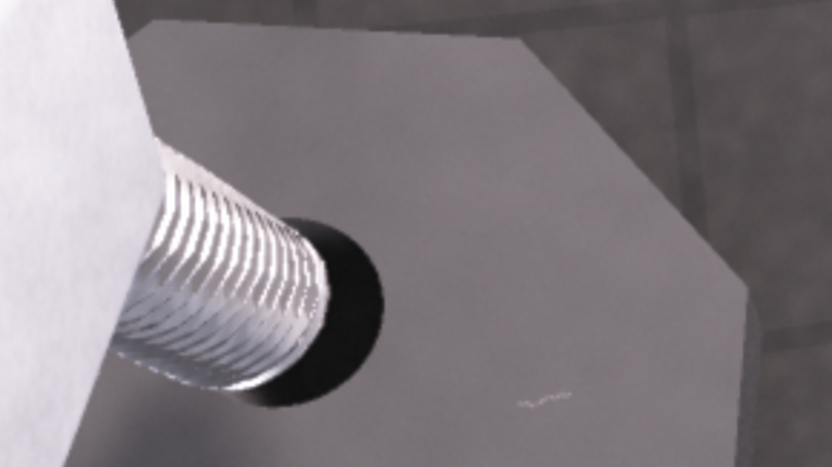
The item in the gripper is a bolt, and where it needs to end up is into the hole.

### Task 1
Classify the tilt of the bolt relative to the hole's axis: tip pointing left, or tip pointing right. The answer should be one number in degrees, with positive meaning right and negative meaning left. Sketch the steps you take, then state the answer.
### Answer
Tip at [240, 305]
10 mm back along its center line: [176, 270]
If it were straight, that would be at [201, 292]
The difference has a component of 28.8 px left
At about 17.21 px/mm, that's 28.8 / 17.21 = 1.7 mm
Its back end leans asin(1.7 / 10) = 10° that way, so its tip points right
So: 10
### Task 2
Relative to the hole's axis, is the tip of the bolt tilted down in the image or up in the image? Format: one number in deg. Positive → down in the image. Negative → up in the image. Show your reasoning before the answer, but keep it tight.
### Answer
Tip at [240, 305]
10 mm back along its center line: [176, 270]
If it were straight, that would be at [201, 292]
The difference has a component of 22.2 px up in the image
At about 16.12 px/mm, that's 22.2 / 16.12 = 1.4 mm
Its back end leans asin(1.4 / 10) = 8° that way, so its tip points down in the image
So: 8
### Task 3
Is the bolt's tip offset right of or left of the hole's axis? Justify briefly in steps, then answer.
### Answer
Tip at [240, 305], hole at [283, 312]
Gap along the axis ≈ 5.9 mm
Pushed straight in, it lands at [261, 312]
Its miss has a component of 22.8 px left
Scale that way ≈ 15.47 px/mm
Offset = 22.8 / 15.47 = 1.5 mm
So: left
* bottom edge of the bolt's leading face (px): [225, 391]
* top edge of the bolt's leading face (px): [254, 222]
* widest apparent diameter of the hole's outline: 206 px
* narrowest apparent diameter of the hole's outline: 184 px
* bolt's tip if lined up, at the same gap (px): [264, 305]
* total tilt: 13°
